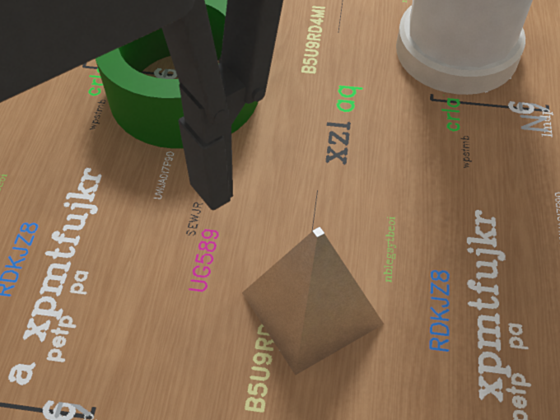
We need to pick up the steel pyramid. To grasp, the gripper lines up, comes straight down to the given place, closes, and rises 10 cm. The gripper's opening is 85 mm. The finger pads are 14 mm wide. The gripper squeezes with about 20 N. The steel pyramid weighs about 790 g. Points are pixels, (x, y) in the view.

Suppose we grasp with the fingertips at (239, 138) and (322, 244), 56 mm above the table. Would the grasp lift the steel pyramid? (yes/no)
no
